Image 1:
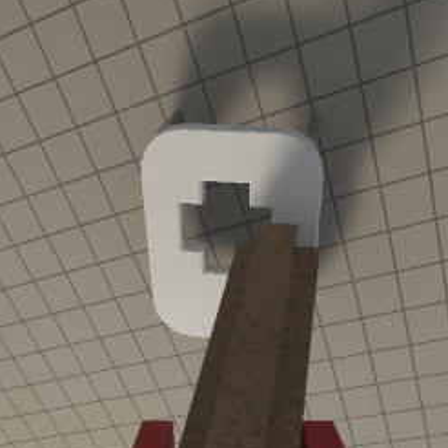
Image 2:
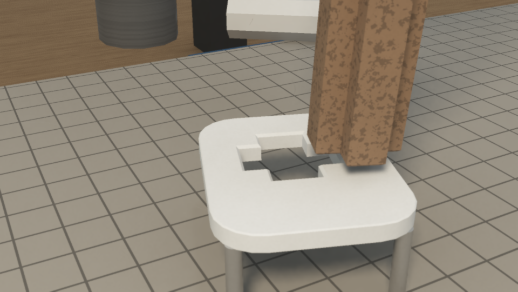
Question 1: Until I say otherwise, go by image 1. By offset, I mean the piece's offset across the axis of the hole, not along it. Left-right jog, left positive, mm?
20 mm
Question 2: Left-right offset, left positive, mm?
-20 mm
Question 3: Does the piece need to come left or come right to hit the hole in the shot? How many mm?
Left, 20 mm
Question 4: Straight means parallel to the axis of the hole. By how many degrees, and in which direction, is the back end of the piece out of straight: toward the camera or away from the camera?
2.0°, away from the camera
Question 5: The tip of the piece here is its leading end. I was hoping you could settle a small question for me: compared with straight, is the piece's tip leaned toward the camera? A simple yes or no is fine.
Yes
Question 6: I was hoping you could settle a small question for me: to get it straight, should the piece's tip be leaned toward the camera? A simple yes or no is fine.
No
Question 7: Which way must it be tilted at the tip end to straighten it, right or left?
right
